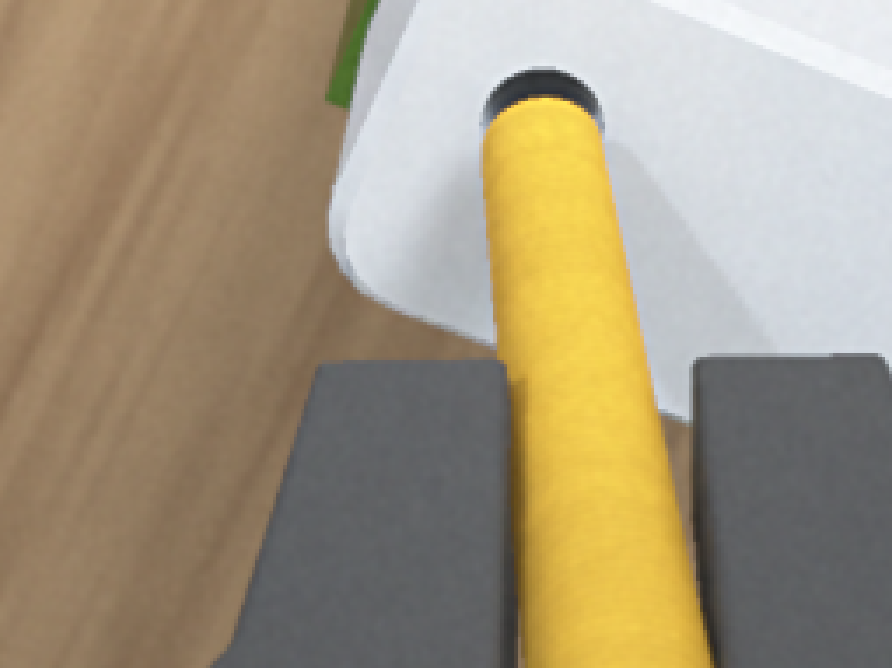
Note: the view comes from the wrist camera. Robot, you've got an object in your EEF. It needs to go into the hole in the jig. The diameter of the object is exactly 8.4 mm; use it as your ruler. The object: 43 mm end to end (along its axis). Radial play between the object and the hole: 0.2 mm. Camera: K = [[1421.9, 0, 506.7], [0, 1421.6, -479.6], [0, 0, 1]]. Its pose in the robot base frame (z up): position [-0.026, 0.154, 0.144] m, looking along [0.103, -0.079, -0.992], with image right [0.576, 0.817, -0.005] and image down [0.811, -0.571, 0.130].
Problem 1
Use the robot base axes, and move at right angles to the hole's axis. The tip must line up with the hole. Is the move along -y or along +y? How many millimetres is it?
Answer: 0 mm
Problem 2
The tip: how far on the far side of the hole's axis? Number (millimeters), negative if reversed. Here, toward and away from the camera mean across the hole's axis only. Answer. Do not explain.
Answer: 0
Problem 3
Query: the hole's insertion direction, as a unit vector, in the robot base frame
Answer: [0.00, 0.00, -1.00]
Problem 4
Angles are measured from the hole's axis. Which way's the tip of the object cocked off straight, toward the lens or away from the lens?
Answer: Toward
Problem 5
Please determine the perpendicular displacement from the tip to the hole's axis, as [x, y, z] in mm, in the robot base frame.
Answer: [0.1, 0.0, 0.0]
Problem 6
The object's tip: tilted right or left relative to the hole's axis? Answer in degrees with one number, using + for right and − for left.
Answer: -4
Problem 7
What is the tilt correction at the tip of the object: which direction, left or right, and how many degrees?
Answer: Right, 4°
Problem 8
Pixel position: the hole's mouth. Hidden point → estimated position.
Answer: [542, 126]
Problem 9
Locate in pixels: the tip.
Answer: [541, 151]
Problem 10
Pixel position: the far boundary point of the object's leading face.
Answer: [542, 203]
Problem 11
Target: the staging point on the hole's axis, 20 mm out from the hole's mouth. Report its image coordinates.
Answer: [549, 322]
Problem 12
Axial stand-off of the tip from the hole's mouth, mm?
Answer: 3 mm
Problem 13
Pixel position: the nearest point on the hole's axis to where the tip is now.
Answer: [543, 152]
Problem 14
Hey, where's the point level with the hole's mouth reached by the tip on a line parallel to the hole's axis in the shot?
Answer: [540, 125]
